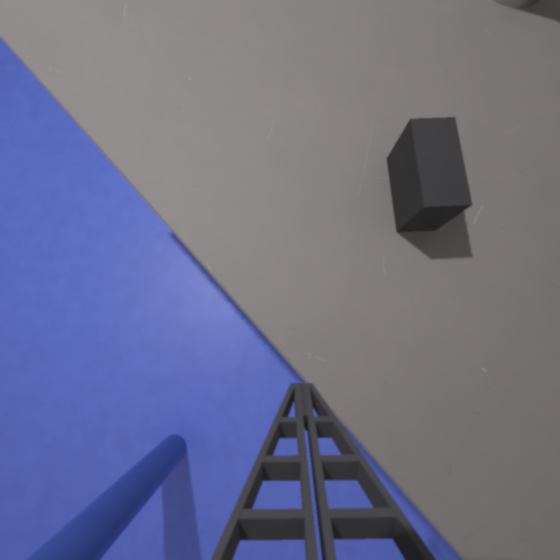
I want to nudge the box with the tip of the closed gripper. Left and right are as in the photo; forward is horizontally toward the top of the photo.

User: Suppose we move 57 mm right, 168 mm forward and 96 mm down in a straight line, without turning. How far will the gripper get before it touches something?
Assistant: All the way
